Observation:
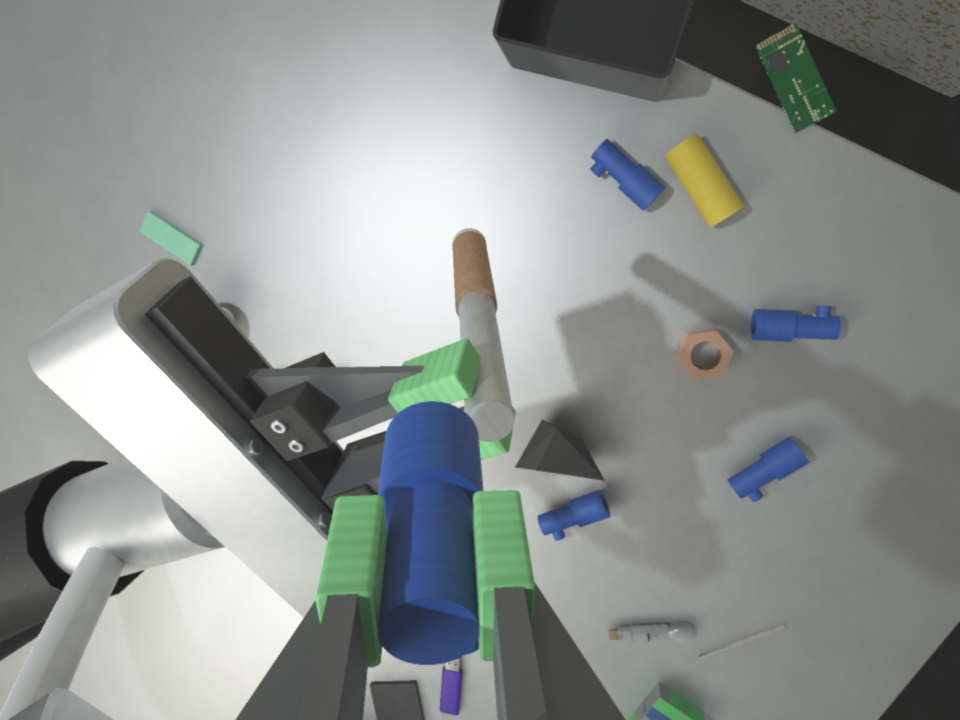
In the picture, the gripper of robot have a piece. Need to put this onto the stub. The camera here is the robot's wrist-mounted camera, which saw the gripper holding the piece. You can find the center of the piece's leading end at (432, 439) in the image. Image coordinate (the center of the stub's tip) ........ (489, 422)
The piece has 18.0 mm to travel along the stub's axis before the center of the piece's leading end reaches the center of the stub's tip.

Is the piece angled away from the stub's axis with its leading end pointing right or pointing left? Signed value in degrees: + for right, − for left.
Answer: 0
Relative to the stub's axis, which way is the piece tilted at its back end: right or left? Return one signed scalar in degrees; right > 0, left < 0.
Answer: 0
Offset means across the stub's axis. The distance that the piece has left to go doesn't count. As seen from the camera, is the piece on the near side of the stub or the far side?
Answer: near
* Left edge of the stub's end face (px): (465, 423)
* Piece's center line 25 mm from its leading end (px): (431, 515)
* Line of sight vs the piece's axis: 37°
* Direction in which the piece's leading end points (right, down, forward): [-0.05, -0.49, 0.87]
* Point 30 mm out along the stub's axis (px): (499, 500)
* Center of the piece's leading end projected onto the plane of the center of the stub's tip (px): (433, 397)
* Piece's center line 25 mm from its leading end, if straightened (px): (431, 515)
